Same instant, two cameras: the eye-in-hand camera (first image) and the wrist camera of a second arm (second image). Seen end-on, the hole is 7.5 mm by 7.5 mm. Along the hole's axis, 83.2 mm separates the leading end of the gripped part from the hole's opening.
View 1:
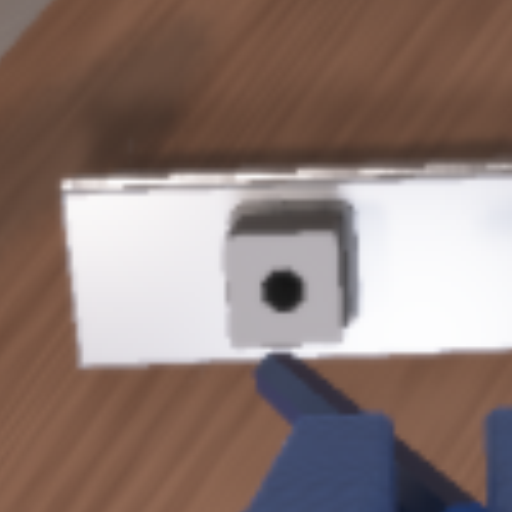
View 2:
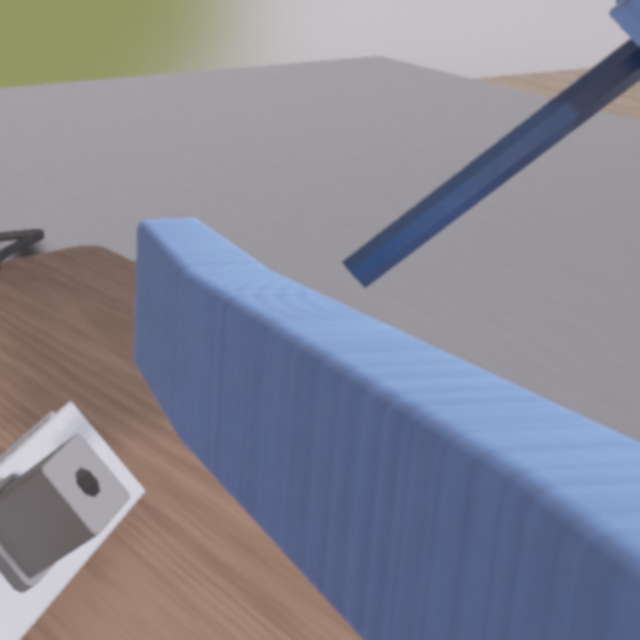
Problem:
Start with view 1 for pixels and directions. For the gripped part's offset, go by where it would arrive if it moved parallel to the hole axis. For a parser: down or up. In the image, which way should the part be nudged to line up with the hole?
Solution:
down
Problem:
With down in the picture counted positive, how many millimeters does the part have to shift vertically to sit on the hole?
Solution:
3 mm
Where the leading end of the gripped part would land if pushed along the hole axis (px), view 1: (317, 274)
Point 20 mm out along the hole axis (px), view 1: (274, 311)
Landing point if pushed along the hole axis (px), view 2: (92, 461)
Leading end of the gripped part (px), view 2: (353, 274)
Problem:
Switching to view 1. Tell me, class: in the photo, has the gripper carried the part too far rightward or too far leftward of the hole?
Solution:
It has carried it too far rightward.
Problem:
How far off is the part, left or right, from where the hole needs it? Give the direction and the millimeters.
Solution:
6 mm right
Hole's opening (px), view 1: (283, 290)
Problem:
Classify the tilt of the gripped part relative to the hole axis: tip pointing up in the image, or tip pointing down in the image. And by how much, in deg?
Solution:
Down, 1°
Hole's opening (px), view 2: (88, 481)
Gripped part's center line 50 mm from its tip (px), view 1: (386, 470)
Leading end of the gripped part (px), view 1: (280, 376)
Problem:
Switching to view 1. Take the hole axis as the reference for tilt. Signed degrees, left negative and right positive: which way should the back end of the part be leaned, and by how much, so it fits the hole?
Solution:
-18°
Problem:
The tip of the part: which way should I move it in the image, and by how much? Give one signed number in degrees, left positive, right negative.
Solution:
-18°
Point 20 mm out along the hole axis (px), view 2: (142, 443)
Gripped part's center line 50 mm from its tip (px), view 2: (573, 106)
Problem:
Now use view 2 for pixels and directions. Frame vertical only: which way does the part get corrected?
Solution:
Toward the bottom
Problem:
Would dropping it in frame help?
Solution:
Yes
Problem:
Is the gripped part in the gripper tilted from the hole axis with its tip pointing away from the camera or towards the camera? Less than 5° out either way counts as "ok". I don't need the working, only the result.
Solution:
Towards
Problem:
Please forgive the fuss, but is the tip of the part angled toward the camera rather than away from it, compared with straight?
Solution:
Yes
